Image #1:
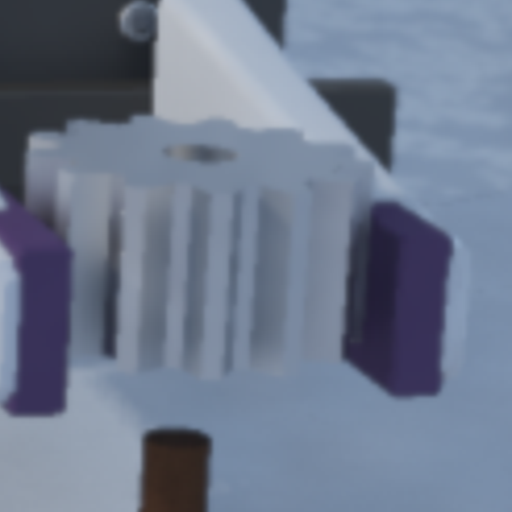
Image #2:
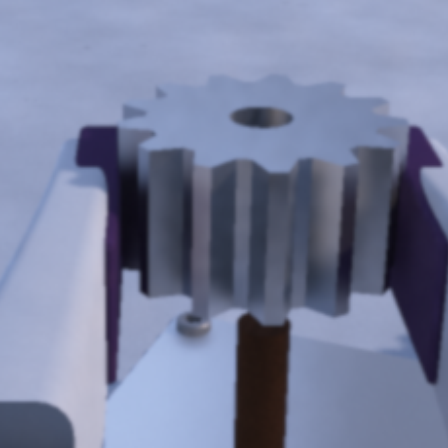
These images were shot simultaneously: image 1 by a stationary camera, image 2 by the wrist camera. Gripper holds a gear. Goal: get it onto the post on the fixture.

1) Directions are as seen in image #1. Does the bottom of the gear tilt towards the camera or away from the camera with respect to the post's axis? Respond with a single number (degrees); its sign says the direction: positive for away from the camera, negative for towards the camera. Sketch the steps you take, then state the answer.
If it were straight, the gear would be seen about 74° from end-on
It's seen about 74° from end-on
Its back end leans 74 - 74 = 0°
So: 0
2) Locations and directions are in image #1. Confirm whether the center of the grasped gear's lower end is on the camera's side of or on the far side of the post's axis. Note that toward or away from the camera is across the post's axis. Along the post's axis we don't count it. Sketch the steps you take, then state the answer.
Image #1: bottom at [190, 330], post at [177, 437]
Image #2: bottom at [256, 256], post at [263, 323]
Let g be the gap along the axis, d the offset away from image #1's camera, and s the offset to the right in image #1
s ≈ 0.6 mm
In image #1 it looks 10.7 mm out along the axis: 0.95 g + 0.3 d = 10.7
In image #2 it looks 8.1 mm out along the axis: 0.87 g - 0.48 d + 0.12 s = 8.1
Solving: g = 10.5 mm, d = 2.3 mm
So: far side
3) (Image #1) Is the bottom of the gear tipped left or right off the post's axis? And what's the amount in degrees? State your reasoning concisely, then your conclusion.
Bottom at [190, 330]
10 mm back along its center line: [196, 233]
If it were straight, that would be at [196, 233]
The difference has a component of 0.2 px left
At about 10.22 px/mm, that's 0.2 / 10.22 = 0.0 mm
Its back end leans asin(0.0 / 10) = 0° that way
So: 0 deg
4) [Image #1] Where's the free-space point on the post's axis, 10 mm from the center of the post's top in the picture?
[183, 341]
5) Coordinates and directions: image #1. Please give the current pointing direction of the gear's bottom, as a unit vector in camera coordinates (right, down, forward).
[-0.08, 0.96, 0.27]
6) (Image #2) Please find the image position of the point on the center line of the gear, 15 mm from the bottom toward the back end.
[260, 142]
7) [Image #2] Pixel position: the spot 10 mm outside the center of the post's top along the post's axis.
[266, 252]
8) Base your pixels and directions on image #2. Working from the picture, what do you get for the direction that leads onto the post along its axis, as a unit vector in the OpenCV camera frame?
[0.00, 0.93, 0.37]
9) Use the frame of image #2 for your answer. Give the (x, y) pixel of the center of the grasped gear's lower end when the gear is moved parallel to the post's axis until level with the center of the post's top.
[254, 331]
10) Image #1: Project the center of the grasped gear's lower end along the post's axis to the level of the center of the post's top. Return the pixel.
[184, 430]
